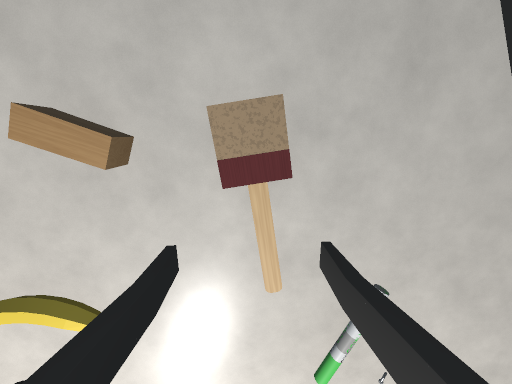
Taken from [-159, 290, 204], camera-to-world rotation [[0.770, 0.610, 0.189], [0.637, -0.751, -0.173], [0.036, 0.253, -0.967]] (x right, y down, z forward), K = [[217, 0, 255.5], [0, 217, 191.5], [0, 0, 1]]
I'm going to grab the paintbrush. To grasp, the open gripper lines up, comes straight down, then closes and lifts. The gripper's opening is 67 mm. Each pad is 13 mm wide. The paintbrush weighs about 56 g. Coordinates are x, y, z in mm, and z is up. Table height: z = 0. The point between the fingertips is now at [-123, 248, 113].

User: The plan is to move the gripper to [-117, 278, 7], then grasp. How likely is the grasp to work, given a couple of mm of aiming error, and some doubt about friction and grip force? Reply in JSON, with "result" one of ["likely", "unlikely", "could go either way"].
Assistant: {"result": "unlikely"}
